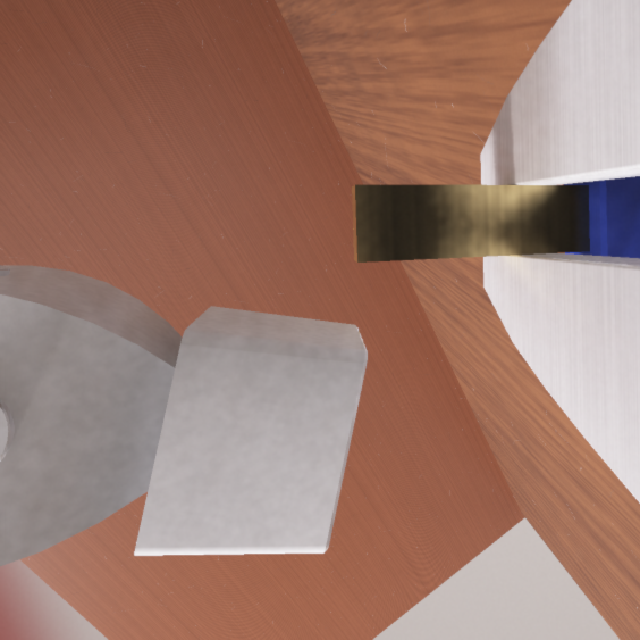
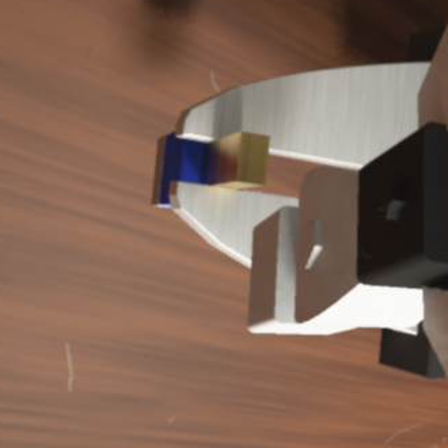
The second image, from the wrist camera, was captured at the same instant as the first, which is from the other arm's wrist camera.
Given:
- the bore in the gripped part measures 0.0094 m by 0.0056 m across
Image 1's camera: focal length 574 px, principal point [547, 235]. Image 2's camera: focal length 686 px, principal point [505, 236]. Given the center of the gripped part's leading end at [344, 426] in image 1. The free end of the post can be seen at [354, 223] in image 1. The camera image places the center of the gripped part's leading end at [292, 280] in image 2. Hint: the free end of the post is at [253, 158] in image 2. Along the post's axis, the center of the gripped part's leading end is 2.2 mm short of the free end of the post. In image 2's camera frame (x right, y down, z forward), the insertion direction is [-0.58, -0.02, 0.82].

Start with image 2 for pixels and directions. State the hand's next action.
Swing the gripped part's back end 13 deg down in the image, pivoting on its leading end. Shift the gripped part 21.2 mm up in the image and 6.4 mm closer to the camera. Then push it straight on.
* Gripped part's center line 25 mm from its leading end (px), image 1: [40, 406]
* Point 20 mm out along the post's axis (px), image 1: [148, 228]
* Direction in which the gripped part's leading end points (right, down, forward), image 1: [0.91, 0.19, 0.38]
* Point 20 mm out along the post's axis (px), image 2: [290, 149]
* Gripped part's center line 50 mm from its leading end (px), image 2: [434, 217]
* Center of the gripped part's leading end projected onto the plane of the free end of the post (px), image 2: [288, 279]
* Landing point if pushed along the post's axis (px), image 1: [366, 422]
